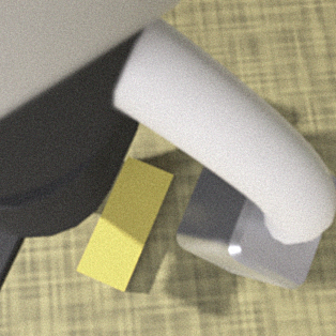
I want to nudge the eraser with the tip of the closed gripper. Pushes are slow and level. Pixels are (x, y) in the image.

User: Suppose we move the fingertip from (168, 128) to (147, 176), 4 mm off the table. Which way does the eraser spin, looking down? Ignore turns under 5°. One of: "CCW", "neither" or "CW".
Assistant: neither
